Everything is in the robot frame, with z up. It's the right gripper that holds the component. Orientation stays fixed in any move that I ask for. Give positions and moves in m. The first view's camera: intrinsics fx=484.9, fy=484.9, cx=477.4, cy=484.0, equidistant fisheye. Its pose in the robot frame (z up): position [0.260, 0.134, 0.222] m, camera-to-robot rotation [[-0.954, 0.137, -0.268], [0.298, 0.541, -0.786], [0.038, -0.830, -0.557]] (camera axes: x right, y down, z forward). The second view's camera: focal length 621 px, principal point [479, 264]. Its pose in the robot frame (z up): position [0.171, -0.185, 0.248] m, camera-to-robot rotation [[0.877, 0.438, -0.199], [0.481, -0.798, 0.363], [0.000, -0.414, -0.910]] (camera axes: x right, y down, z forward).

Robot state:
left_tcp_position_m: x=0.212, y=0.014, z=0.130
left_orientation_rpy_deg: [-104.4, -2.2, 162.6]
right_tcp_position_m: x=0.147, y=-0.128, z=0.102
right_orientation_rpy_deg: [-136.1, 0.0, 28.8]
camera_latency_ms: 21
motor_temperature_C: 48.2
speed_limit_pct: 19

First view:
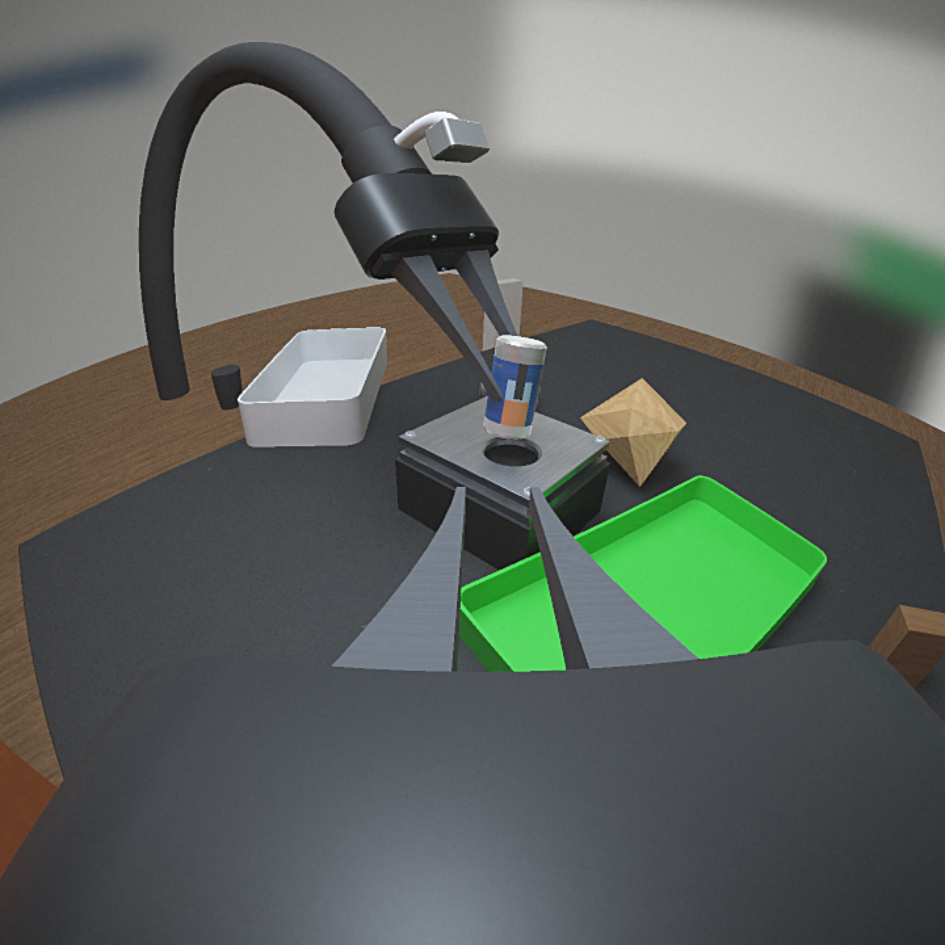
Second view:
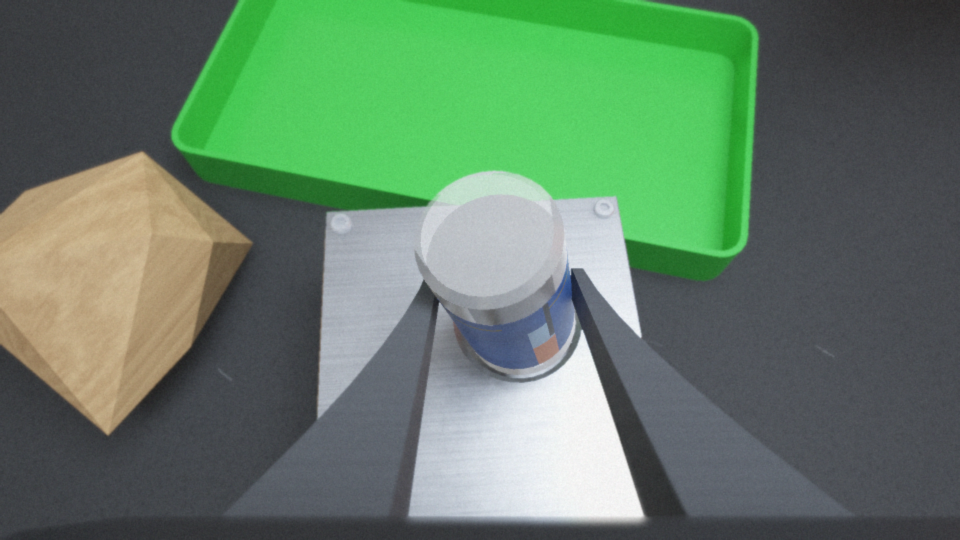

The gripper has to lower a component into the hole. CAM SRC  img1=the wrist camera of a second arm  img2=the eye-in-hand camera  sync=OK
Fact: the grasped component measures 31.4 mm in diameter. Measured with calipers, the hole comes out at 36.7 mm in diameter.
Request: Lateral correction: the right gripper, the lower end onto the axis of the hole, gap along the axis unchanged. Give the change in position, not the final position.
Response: x=-0.003, y=0.005, z=0.000
